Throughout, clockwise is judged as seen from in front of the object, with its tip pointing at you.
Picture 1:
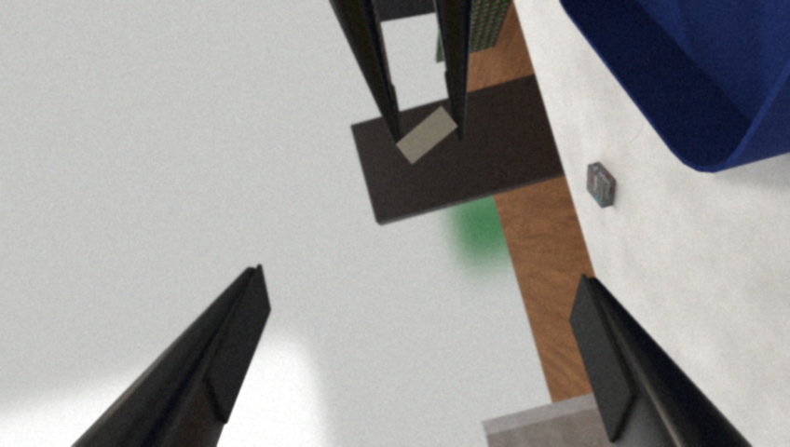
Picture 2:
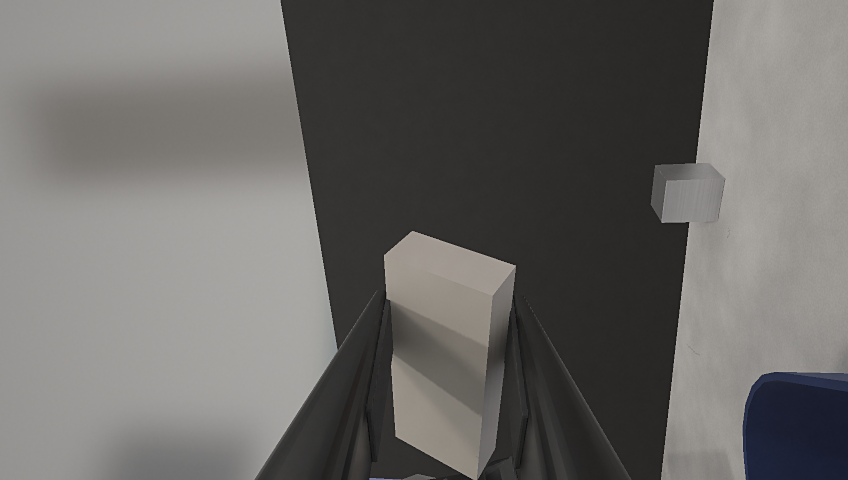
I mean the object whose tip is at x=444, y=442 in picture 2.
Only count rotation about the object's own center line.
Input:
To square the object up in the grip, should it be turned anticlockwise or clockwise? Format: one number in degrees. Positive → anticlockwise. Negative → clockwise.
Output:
-29
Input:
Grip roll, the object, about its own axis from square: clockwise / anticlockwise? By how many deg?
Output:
anticlockwise, 29 deg
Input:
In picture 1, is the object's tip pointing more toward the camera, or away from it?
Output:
toward
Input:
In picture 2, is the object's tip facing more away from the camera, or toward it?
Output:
away
